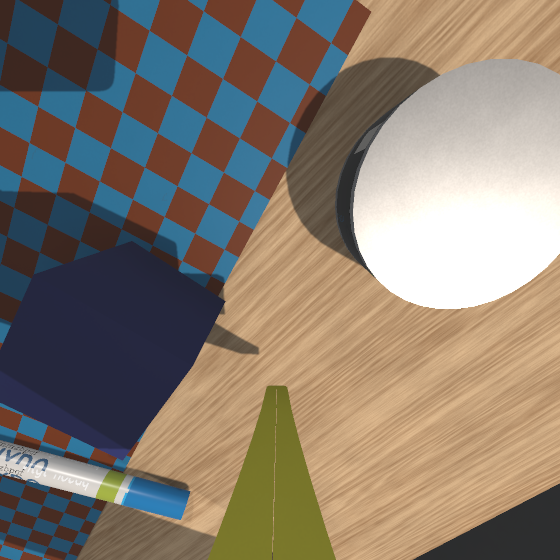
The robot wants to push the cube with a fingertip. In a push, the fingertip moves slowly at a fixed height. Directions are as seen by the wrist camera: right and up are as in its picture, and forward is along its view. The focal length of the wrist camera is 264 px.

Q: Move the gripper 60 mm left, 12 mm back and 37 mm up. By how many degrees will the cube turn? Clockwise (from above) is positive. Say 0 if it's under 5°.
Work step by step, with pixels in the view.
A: The push goes from [276, 388] to [151, 321].
In the view, it goes mostly left.
The center of mass is at [127, 338]. Projected to the push's height, it's at [135, 330].
The push's line passes above the center of mass.
Pushing left, above the center of mass, turns it counterclockwise.
Answer: -16

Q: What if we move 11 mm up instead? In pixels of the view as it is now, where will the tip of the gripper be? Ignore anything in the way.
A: [276, 366]

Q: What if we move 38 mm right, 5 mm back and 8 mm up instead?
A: [351, 376]

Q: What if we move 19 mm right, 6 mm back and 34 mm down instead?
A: [314, 460]

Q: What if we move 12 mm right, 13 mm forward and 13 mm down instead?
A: [298, 401]
